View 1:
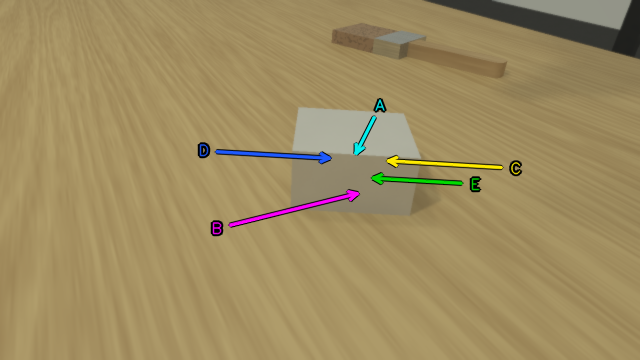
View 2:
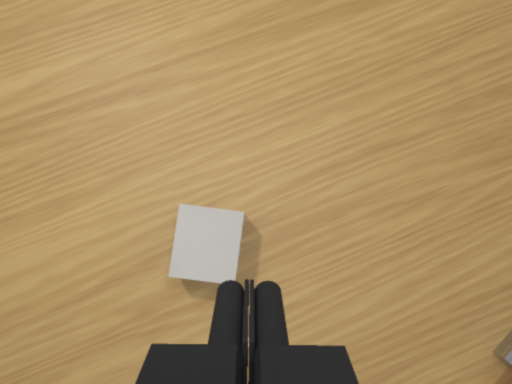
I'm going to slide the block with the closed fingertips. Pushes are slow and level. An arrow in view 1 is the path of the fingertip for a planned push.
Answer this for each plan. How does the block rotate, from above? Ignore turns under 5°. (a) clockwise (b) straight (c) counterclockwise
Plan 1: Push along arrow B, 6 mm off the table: c
